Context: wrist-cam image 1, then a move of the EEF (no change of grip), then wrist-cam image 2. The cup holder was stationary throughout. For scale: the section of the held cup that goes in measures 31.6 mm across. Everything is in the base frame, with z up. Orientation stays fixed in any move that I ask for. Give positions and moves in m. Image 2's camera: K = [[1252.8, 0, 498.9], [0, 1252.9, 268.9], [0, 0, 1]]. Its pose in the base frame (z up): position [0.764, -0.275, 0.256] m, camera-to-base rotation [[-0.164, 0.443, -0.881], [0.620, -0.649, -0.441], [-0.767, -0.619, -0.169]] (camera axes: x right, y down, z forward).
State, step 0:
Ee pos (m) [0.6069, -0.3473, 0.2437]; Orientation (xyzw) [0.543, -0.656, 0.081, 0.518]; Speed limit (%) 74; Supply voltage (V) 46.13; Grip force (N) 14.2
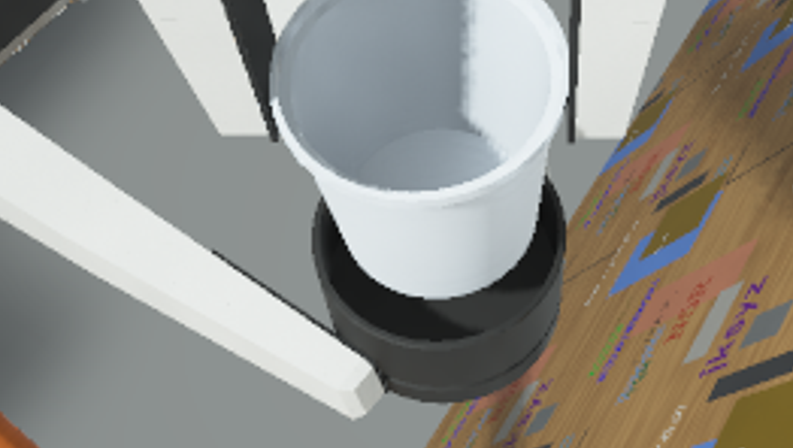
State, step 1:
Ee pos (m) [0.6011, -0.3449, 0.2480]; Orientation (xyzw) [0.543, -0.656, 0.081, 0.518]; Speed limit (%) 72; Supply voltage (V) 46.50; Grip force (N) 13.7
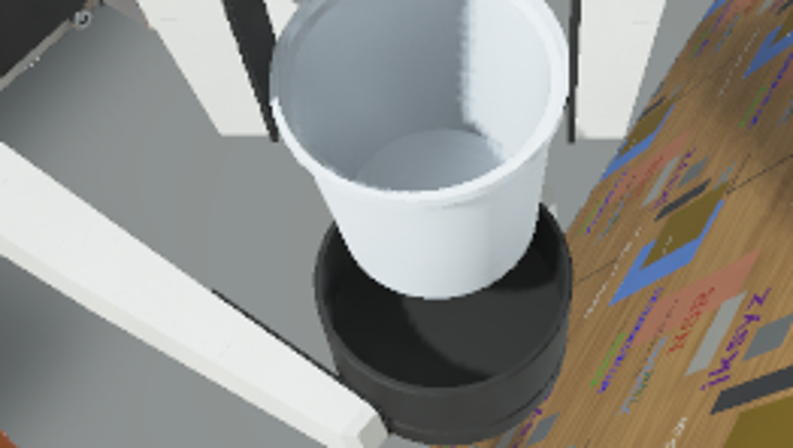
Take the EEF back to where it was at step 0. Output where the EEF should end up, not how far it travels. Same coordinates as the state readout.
[0.6069, -0.3473, 0.2437]

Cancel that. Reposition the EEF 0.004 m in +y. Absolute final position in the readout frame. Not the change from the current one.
[0.6011, -0.3409, 0.2480]
